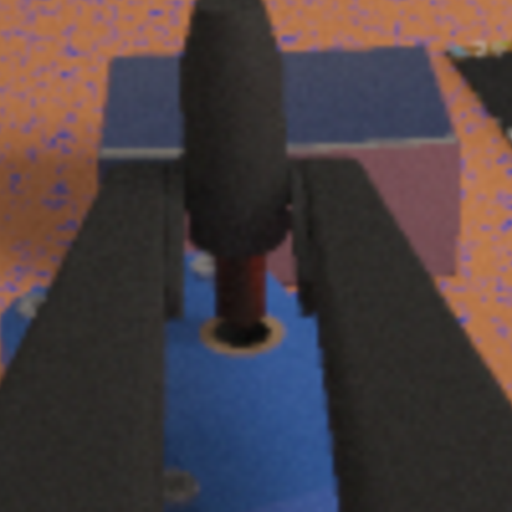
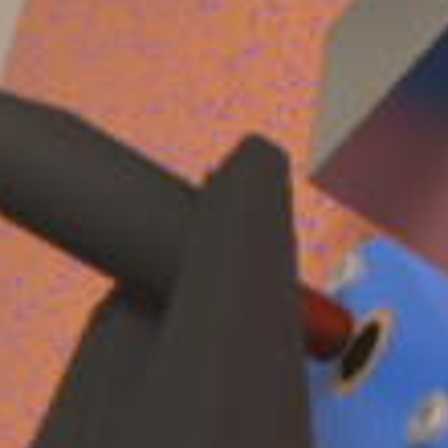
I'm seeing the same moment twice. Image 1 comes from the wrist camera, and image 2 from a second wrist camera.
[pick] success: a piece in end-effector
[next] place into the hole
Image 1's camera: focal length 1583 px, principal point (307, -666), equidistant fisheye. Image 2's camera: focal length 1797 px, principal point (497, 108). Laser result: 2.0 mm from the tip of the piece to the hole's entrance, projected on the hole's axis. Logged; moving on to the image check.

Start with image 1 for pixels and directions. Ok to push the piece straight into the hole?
Yes. It's lined up and straight, so slide it straight in.
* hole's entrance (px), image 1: (242, 332)
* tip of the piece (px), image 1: (241, 317)
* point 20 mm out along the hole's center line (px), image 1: (235, 176)
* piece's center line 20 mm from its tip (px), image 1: (234, 159)
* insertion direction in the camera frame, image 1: [0.02, 1.00, -0.03]
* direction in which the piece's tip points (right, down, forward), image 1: [0.02, 1.00, -0.03]
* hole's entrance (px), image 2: (360, 351)
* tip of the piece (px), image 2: (341, 340)
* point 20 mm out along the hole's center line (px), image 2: (169, 241)
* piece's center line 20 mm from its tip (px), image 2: (149, 229)
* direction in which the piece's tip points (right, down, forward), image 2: [0.78, 0.51, 0.35]
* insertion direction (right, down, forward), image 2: [0.78, 0.51, 0.35]
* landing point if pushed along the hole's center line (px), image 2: (360, 351)
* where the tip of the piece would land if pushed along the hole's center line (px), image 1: (242, 332)
